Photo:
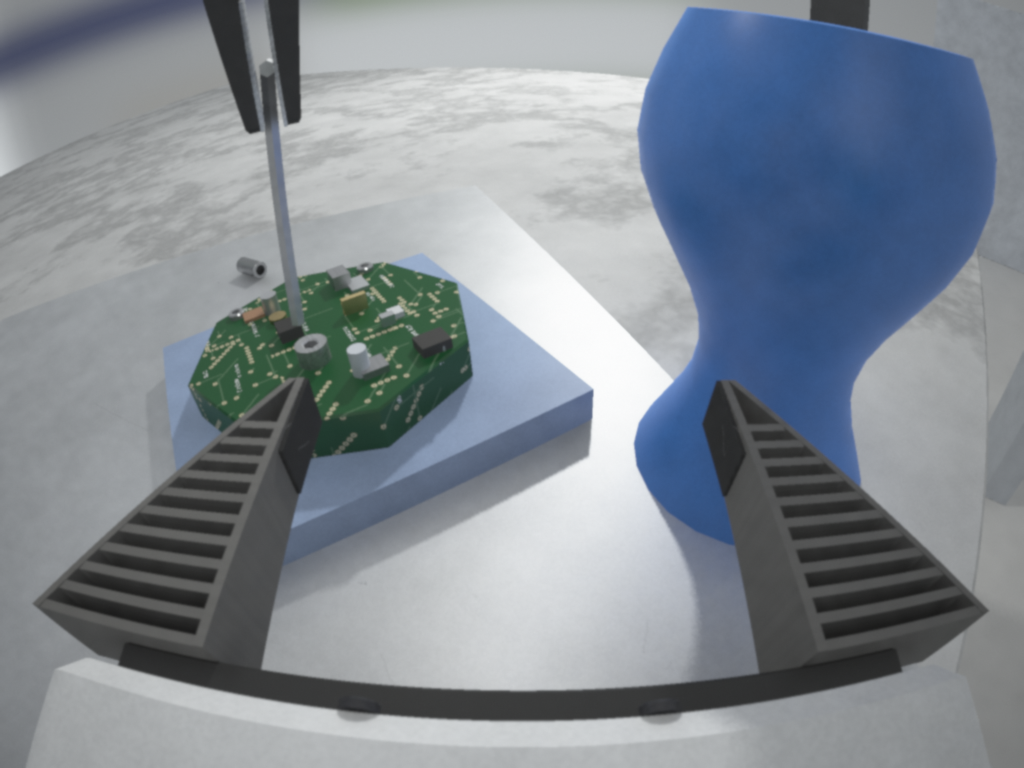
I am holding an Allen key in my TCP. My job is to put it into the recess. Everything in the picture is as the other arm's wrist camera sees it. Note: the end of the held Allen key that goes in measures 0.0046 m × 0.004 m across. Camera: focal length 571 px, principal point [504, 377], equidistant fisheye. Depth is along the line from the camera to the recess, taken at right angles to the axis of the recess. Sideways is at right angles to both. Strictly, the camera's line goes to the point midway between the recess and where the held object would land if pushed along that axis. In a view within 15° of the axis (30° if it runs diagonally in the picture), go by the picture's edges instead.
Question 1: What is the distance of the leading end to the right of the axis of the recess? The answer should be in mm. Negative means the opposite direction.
-1.8

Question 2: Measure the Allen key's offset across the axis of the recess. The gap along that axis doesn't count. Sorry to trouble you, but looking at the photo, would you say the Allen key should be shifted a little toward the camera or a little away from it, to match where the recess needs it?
toward

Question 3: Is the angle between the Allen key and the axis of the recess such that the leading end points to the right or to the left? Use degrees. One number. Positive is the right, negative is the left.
-6

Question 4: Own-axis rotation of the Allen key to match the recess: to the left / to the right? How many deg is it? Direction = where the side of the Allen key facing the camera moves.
Can't tell exactly from this view: probably between 15° left and 17° right. A closer look or another angle would help.

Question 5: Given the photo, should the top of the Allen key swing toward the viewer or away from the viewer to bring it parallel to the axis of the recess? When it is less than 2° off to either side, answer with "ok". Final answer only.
ok
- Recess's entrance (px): [310, 343]
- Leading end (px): [298, 323]
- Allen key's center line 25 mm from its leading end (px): [286, 248]
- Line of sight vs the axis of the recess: 60°
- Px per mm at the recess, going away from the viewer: 1.6
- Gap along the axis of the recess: 5.5 mm
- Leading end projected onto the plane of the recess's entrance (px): [302, 337]
